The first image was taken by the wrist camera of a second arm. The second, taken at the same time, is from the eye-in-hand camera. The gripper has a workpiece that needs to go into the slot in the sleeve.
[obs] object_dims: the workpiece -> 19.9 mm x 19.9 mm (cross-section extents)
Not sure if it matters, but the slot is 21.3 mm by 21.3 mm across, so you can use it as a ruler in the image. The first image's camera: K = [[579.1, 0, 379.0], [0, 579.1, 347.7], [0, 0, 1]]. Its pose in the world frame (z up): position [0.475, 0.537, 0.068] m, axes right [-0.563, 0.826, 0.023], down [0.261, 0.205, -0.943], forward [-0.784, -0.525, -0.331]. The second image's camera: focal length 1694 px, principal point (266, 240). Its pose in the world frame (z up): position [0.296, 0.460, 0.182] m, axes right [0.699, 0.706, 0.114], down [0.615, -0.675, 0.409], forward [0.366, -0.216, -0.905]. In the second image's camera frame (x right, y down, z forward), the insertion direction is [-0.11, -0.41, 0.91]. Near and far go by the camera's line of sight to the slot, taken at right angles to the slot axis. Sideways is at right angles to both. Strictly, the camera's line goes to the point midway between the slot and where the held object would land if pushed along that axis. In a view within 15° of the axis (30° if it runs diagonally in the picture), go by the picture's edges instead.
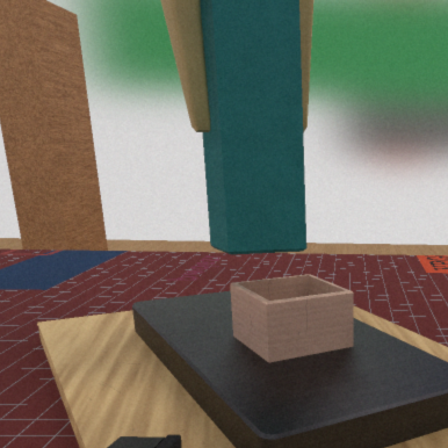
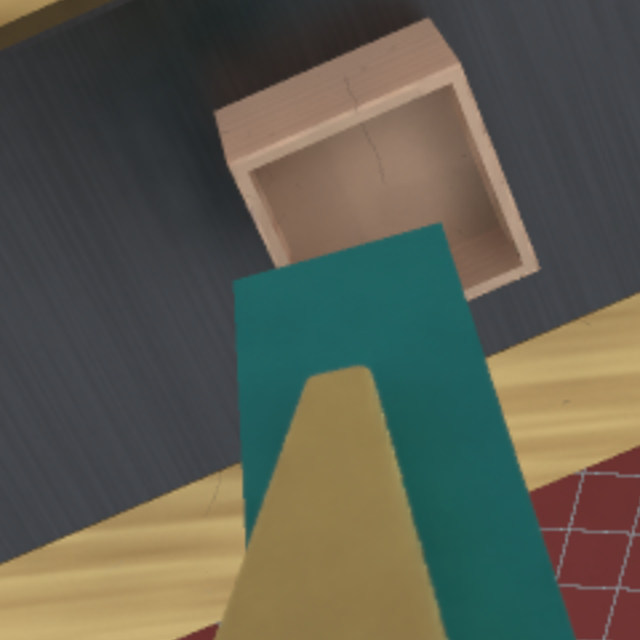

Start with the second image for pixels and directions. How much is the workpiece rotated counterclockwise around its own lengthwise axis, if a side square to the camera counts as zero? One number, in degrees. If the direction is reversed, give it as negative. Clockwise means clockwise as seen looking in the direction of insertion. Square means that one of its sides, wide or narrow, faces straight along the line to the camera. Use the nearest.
6
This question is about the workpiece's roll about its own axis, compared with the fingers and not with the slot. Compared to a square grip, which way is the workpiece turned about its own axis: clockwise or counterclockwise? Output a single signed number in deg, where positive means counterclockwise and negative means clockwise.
0
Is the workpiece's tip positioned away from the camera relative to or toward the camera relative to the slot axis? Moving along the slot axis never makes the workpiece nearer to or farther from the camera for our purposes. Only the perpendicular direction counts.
away
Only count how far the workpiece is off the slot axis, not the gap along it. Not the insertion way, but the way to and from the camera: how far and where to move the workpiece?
6.2 mm closer to the camera
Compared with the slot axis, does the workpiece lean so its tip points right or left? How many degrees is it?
right, 4 degrees
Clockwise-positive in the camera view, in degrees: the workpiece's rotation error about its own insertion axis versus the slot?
6°
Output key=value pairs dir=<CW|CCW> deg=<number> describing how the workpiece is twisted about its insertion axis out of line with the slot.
dir=CW deg=6
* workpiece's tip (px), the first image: (257, 249)
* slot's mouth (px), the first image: (290, 286)
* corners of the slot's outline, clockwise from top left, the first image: (237, 283), (308, 275), (346, 290), (269, 300)
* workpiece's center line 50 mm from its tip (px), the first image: (246, 39)
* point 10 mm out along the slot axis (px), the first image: (289, 248)
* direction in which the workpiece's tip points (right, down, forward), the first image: [0.00, 0.97, 0.26]
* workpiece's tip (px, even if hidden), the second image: (364, 338)
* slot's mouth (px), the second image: (388, 219)
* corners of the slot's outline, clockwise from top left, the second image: (247, 172), (452, 82), (523, 265), (329, 348)
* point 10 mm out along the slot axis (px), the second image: (408, 262)
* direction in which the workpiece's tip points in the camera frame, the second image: [-0.04, -0.42, 0.91]
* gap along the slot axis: 9.2 mm
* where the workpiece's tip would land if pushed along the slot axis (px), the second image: (348, 295)
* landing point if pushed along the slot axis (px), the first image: (259, 284)
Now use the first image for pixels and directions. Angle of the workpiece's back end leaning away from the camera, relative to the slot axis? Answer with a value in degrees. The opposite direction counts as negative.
4
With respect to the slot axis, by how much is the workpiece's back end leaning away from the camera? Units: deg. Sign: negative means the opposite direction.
4
